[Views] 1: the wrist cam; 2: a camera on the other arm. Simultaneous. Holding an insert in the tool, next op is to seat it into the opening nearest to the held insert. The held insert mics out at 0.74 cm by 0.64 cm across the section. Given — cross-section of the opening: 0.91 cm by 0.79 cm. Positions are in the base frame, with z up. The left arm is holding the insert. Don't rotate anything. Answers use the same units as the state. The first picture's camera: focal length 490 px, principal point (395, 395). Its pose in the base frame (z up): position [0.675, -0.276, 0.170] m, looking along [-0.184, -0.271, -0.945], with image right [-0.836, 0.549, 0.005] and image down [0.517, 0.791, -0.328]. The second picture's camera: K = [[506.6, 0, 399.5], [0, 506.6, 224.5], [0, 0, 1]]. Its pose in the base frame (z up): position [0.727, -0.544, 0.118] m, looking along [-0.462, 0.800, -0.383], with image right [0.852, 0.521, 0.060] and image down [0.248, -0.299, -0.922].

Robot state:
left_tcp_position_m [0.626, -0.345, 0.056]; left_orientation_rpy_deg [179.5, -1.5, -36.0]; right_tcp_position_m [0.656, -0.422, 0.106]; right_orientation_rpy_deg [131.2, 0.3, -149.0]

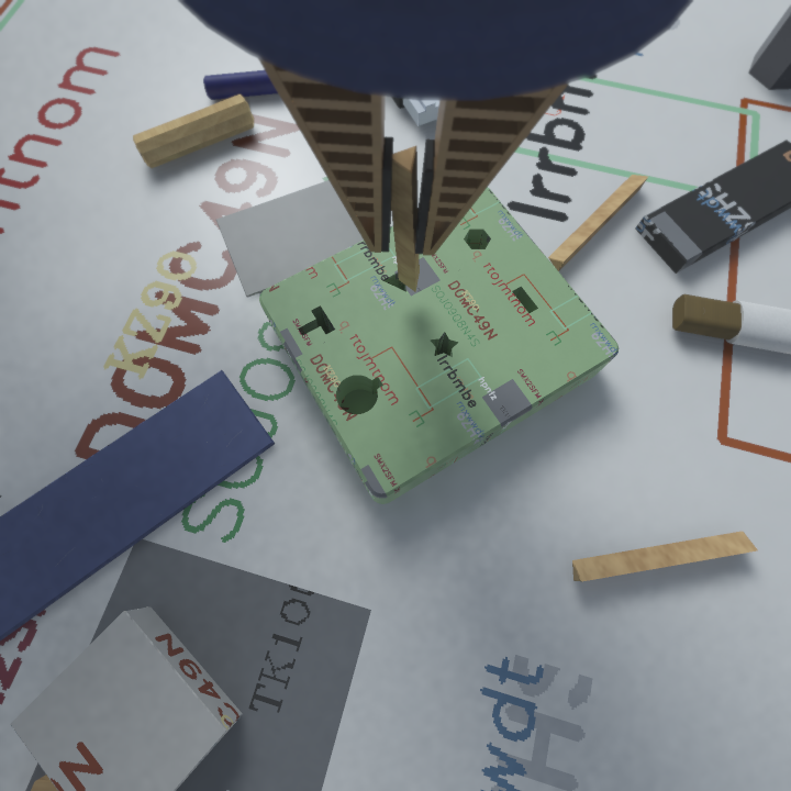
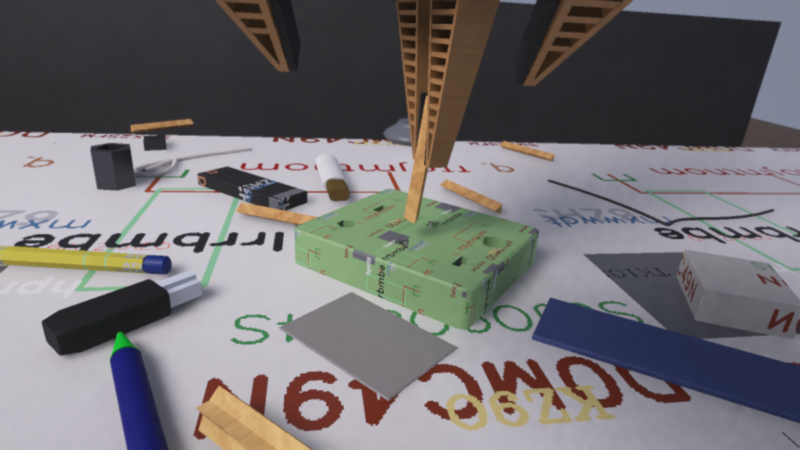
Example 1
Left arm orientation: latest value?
[179.5, -1.5, -36.0]

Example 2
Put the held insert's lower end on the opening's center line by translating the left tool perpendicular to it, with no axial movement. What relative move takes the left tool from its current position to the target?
[0.000, -0.007, 0.000]

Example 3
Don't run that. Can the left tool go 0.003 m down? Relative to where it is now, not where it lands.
[0.000, 0.000, -0.003]
